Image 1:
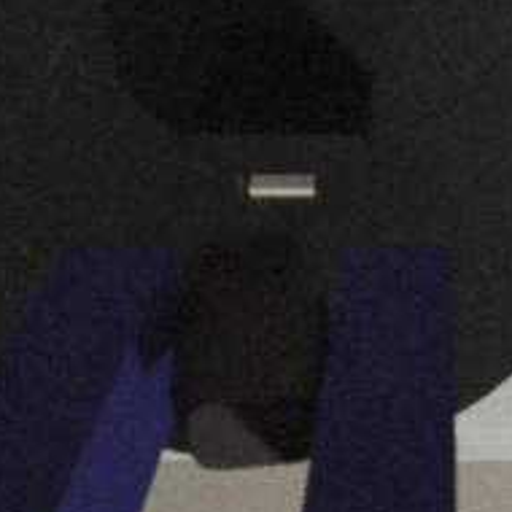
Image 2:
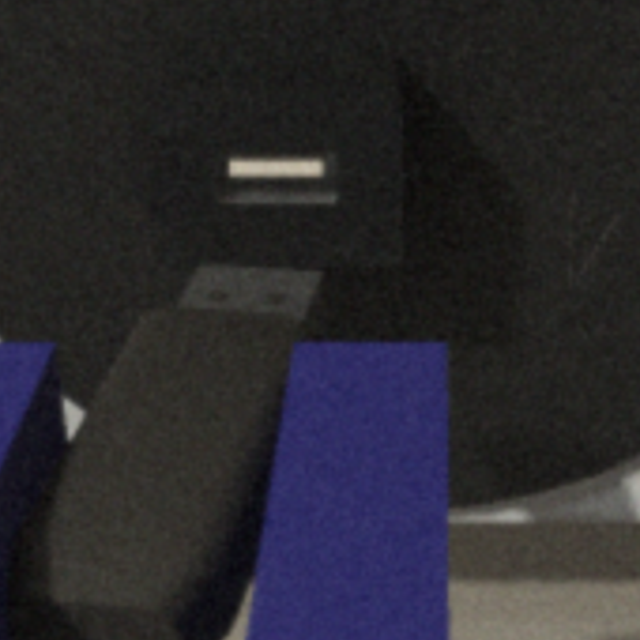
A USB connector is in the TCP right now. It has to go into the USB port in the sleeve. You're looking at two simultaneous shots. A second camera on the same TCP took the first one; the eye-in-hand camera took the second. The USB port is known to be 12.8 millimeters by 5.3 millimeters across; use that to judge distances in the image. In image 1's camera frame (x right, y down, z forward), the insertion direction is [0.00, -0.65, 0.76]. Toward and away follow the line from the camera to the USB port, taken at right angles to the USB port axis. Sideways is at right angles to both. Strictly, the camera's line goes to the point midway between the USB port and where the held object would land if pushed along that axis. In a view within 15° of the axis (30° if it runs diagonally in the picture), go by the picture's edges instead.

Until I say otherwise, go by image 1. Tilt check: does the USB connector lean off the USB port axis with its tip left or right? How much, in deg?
left, 5 deg

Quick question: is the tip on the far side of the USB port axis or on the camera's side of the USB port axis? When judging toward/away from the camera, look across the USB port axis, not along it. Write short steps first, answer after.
Image 1: tip at [255, 238], USB port at [280, 189]
Image 2: tip at [263, 287], USB port at [275, 178]
Let g be the gap along the axis, d the offset away from image 1's camera, and s the offset to the right in image 1
s ≈ -2.0 mm
In image 1 it looks 7.1 mm out along the axis: 0.56 g + 0.83 d + 0.01 s = 7.1
In image 2 it looks 9.8 mm out along the axis: 0.25 g - 0.96 d + 0.13 s = 9.8
Solving: g = 20.4 mm, d = -5.2 mm
Final answer: camera's side

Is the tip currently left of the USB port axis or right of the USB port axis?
left

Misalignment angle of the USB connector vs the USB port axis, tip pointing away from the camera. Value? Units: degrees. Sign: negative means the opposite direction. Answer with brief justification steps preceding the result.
Tip at [255, 238]
30 mm back along its center line: [255, 340]
If it were straight, that would be at [221, 390]
The difference has a component of 50.1 px towards the camera
At about 6.57 px/mm, that's 50.1 / 6.57 = 7.6 mm
Its rear end leans asin(7.6 / 30) = 15° that way, so its tip points away from the camera
Final answer: 15

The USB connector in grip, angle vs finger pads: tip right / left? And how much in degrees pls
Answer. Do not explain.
left, 9 deg
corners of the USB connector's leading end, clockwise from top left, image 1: [207, 225], [298, 219], [301, 250], [211, 257]
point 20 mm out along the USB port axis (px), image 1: [264, 269]
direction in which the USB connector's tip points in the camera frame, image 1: [-0.15, -0.46, 0.88]
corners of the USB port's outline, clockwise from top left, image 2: [212, 153], [336, 153], [337, 203], [215, 203]
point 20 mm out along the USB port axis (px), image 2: [255, 228]
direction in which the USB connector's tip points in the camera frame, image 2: [0.15, -0.59, 0.79]
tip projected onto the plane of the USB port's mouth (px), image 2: [282, 230]
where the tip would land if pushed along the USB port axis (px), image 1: [273, 157]

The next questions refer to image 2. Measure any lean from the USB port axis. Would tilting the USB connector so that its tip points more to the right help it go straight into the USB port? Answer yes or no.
no

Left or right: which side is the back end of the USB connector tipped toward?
Left
